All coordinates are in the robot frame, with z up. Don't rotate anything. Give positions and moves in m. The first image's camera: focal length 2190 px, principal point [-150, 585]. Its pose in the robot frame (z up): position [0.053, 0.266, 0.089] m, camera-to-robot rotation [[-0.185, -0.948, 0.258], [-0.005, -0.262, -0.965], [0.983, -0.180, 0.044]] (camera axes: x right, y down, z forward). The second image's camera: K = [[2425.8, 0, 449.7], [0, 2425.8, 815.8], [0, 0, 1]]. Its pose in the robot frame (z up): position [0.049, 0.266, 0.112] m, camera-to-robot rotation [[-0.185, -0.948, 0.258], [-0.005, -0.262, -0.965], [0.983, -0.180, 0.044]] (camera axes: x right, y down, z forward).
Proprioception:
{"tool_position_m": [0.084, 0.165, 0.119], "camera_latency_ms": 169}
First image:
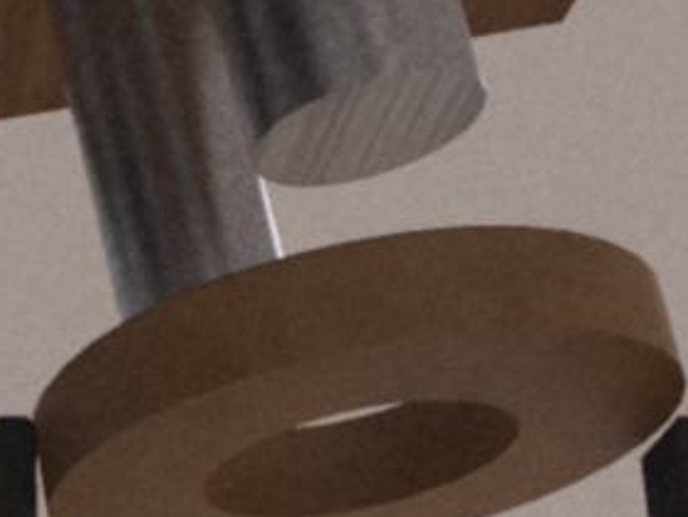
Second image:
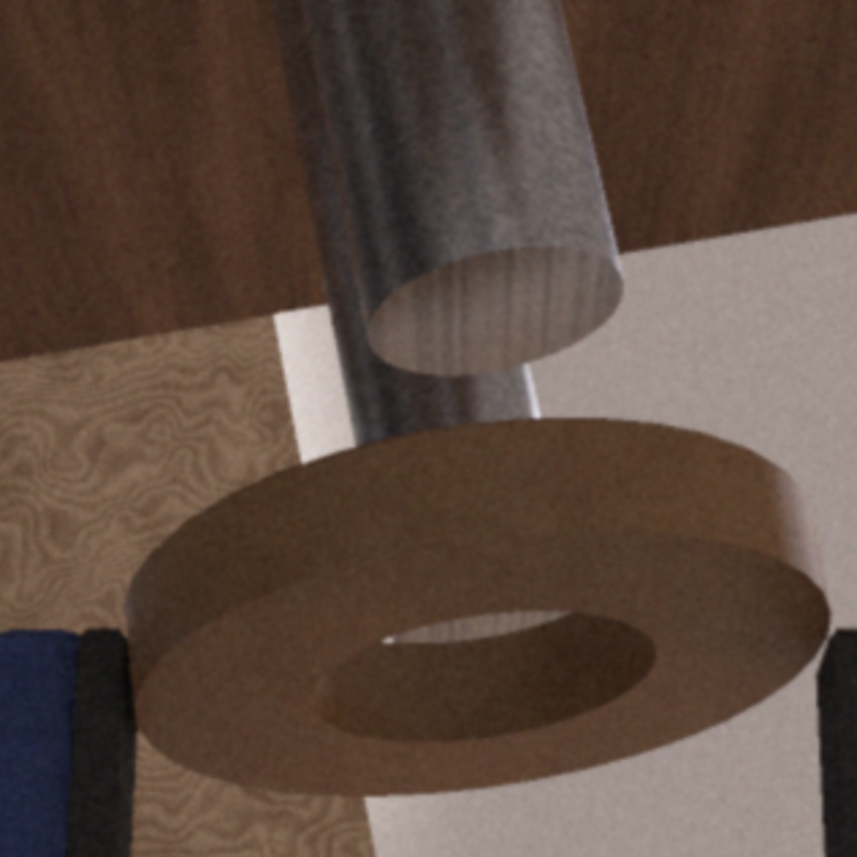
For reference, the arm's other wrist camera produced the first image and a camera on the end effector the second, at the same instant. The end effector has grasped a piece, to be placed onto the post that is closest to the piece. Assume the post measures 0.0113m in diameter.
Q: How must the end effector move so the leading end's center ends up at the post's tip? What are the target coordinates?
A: [0.094, 0.169, 0.122]
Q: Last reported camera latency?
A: 169 ms
